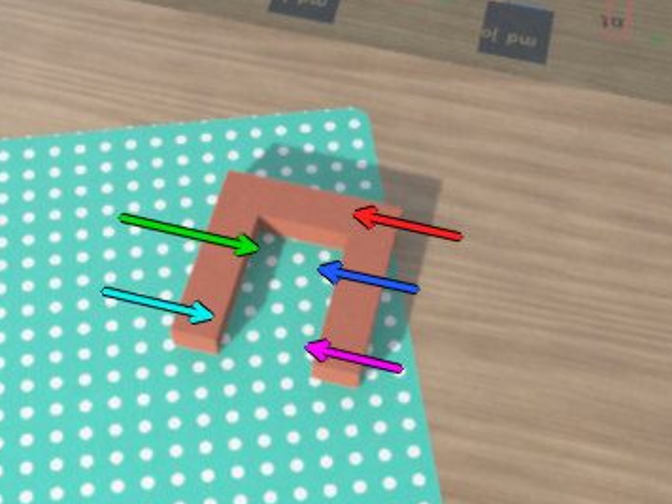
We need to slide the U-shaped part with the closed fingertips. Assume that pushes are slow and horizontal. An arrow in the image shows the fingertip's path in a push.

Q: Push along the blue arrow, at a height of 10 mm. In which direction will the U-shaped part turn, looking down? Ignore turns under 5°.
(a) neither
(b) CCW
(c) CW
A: a
